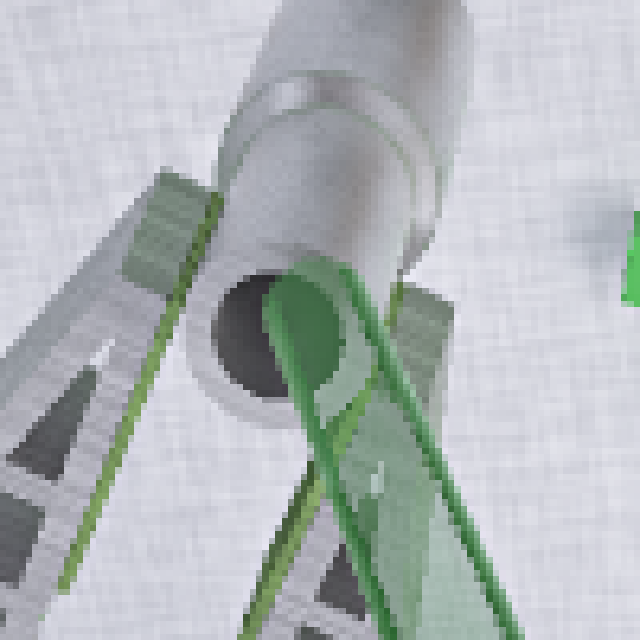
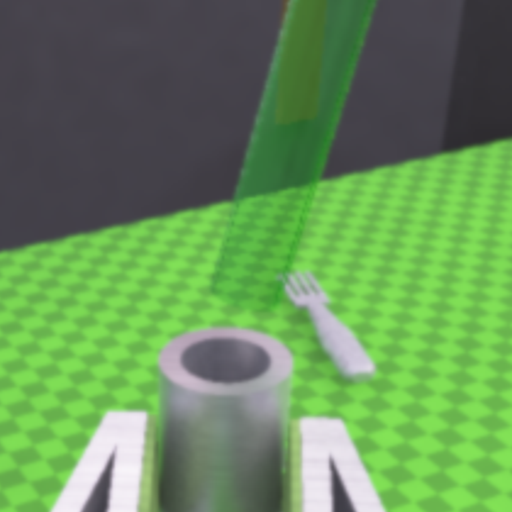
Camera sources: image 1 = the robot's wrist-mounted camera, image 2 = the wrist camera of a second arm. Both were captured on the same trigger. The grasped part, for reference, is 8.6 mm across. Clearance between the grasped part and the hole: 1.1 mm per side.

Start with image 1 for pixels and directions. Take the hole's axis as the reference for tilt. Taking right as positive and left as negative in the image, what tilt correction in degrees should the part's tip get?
14.0°
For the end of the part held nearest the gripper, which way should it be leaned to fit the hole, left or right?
left
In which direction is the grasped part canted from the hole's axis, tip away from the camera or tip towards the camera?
Away
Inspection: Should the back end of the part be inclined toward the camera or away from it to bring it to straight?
The back end should be inclined 6.4° away from the camera.
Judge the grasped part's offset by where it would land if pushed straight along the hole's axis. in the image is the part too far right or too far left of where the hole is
too far right
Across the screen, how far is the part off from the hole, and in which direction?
2.4 mm to the right
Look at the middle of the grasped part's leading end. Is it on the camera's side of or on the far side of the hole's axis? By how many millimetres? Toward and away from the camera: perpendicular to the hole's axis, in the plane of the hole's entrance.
Camera's side, 5.4 mm
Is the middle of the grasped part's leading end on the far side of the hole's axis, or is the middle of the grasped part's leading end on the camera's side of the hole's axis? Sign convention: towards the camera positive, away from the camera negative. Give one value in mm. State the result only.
5.4
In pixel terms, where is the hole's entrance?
(277, 337)
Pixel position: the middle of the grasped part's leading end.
(318, 312)
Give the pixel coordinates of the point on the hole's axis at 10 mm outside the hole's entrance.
(261, 387)
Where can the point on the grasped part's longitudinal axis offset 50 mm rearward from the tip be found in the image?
(429, 584)
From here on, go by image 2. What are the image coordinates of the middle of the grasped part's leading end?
(244, 296)
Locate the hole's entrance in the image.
(225, 359)
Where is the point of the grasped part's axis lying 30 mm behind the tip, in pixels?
(322, 35)
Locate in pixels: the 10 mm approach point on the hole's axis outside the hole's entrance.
(228, 282)
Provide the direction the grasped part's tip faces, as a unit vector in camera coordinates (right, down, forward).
[-0.22, 0.84, 0.49]
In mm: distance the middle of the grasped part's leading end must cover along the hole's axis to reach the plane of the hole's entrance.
5.4 mm
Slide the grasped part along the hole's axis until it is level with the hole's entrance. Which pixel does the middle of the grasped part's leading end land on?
(242, 336)
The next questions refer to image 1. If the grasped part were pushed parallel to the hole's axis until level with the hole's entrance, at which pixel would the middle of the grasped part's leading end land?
(326, 286)
